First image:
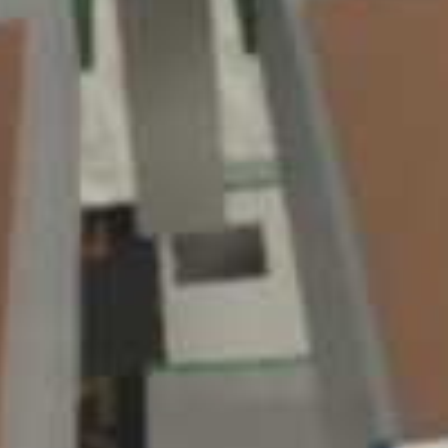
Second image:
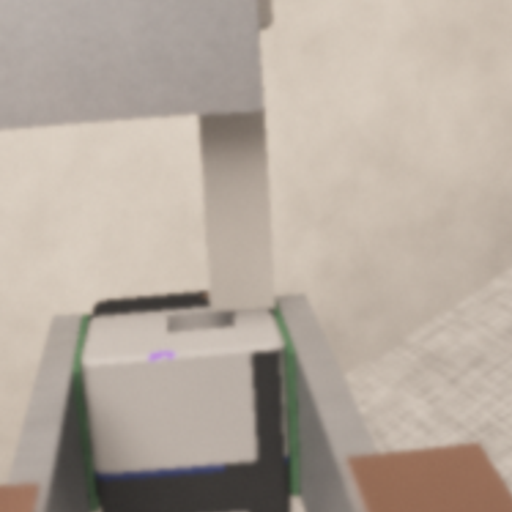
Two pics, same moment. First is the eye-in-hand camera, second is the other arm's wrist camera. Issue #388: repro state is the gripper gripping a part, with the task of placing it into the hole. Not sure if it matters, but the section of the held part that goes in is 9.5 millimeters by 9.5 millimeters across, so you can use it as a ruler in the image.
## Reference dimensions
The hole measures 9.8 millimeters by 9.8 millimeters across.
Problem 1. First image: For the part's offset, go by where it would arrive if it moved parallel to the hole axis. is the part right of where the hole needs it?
no
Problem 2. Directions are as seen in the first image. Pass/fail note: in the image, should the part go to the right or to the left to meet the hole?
To the right
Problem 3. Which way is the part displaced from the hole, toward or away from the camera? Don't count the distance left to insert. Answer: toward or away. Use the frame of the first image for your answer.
away
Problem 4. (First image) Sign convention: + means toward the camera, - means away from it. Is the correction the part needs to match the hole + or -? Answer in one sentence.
The correction is +.
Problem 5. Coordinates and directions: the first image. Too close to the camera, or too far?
Too far.
